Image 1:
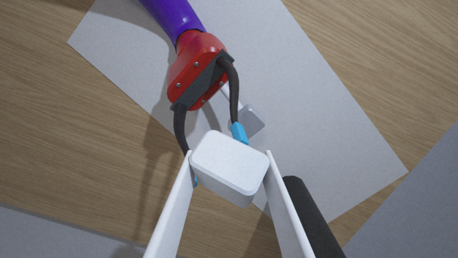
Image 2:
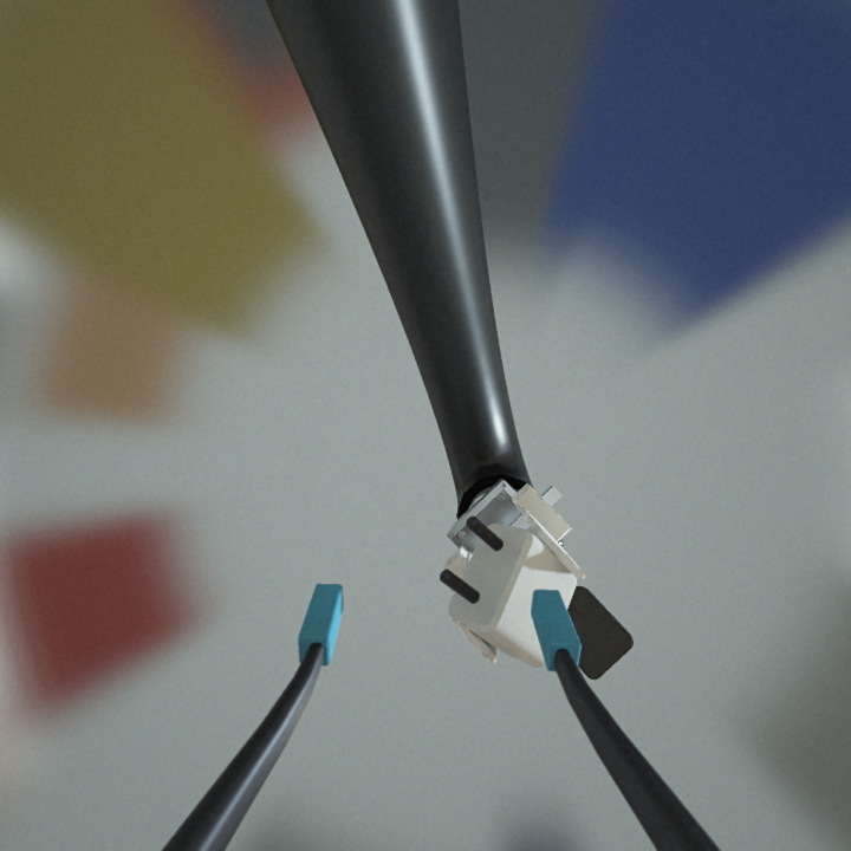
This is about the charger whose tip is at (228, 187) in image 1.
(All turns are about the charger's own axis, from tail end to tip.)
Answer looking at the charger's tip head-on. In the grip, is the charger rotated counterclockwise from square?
Yes
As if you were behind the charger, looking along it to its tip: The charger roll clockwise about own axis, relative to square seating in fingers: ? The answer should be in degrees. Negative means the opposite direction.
+29
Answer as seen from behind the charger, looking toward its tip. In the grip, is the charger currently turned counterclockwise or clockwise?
Clockwise
